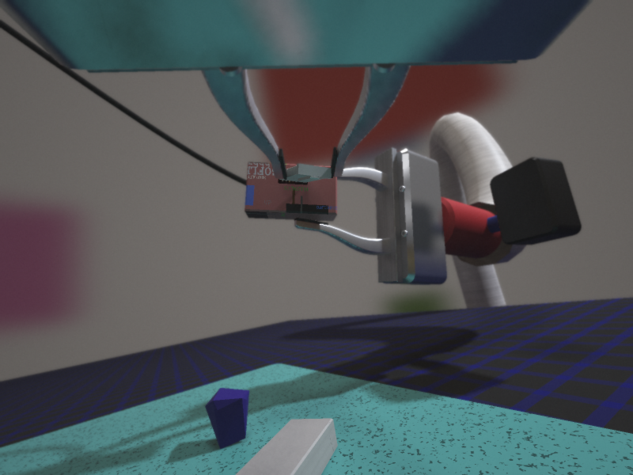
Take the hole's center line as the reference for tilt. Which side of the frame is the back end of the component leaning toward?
Right
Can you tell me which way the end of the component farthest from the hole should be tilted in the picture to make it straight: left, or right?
Left
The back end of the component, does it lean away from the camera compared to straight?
No
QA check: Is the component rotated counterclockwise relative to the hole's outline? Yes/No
Yes
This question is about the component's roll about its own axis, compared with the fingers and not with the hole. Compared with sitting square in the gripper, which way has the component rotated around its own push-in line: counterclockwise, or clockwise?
It has rotated clockwise, by 5 degrees.
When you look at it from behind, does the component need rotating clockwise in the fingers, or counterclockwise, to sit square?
counterclockwise
